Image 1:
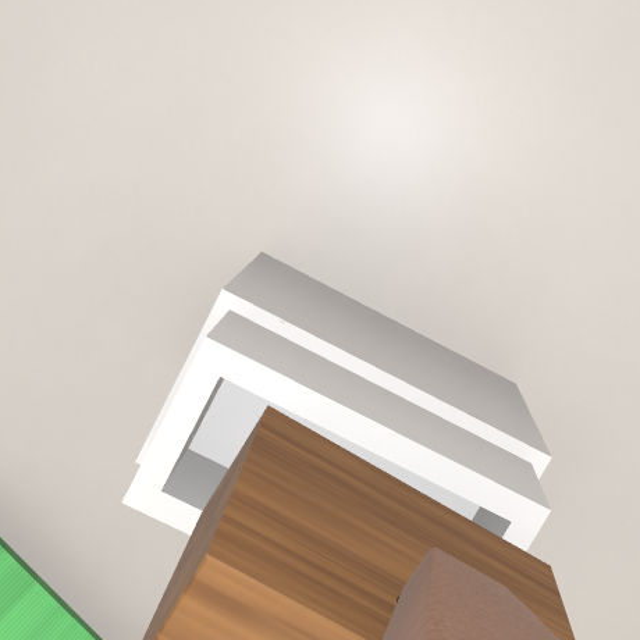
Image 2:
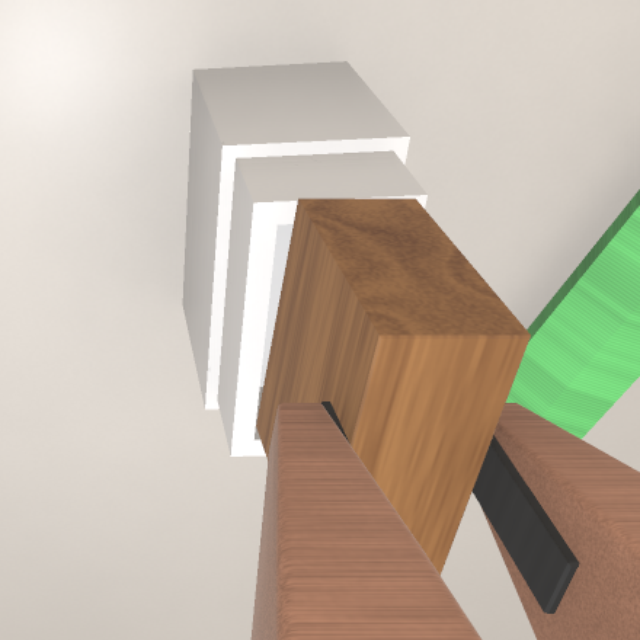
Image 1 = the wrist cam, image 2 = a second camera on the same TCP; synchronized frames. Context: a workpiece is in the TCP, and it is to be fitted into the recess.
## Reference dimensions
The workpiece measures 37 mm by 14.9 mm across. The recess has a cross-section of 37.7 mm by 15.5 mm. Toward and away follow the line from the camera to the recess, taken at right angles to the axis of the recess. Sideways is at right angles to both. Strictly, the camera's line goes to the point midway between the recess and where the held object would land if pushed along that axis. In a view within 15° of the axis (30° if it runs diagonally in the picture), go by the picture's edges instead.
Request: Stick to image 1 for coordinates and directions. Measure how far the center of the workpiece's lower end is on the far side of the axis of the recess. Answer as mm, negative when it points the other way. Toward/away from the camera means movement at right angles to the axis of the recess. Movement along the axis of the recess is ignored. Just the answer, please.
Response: +2.0
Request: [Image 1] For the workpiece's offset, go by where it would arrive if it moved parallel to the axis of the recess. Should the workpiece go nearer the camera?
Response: Yes
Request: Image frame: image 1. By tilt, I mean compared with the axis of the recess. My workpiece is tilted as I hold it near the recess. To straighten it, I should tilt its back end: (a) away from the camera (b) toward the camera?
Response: b
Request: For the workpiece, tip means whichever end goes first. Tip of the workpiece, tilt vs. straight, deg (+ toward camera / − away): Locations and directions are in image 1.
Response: 1.9°
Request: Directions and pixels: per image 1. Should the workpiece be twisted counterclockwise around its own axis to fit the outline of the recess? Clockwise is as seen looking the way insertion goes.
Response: yes
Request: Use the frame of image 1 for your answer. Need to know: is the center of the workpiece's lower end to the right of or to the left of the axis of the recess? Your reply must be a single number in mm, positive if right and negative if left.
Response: +4.9
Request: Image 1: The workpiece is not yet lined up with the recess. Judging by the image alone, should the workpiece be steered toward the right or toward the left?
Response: Toward the left
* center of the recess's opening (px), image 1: [337, 506]
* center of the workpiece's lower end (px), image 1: [378, 538]
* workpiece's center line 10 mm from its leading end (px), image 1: [376, 586]
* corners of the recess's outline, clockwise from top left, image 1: [220, 376], [511, 521], [447, 628], [161, 491]
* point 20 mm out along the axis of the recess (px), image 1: [324, 598]
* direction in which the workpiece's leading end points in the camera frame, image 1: [-0.02, -0.23, 0.97]
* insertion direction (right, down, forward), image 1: [-0.02, -0.20, 0.98]
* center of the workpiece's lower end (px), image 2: [328, 320]
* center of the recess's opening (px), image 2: [319, 339]
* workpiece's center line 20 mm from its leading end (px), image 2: [375, 409]
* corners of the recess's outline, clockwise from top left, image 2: [277, 224], [396, 219], [354, 436], [254, 439]
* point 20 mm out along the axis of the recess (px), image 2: [356, 428]
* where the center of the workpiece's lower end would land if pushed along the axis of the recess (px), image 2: [323, 308]
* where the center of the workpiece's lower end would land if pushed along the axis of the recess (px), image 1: [378, 525]
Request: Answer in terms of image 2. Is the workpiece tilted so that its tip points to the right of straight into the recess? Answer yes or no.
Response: no
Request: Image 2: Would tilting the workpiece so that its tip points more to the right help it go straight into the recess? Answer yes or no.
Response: yes
